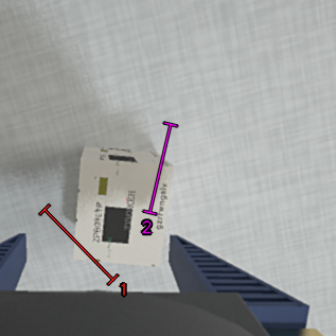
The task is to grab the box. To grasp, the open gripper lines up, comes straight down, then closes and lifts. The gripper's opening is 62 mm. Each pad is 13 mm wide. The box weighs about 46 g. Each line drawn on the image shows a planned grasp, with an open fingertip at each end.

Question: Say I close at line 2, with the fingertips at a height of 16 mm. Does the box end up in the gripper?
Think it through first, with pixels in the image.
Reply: Open fingertips: (149, 212) and (170, 124)
Way in: a finger hits the box at (164, 234).
Answer: No.
